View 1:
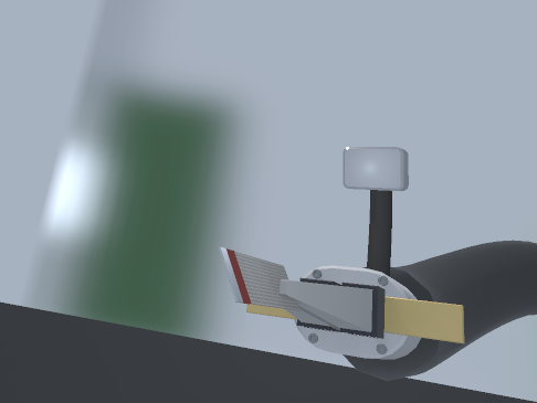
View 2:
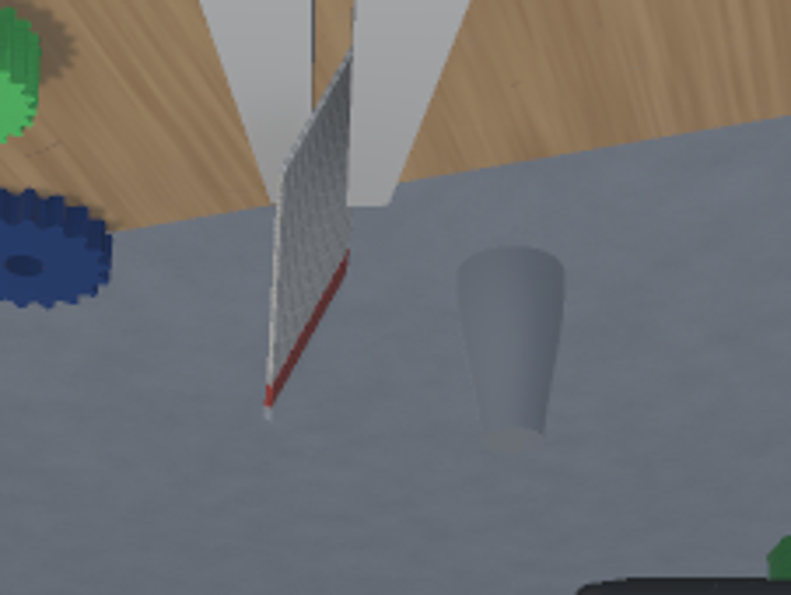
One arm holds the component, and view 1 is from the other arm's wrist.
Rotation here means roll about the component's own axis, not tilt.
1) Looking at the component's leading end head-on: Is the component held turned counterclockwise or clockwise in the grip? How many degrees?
counterclockwise, 26°
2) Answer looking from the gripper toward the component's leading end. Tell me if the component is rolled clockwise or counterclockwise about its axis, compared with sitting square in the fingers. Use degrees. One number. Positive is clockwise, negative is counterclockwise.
26
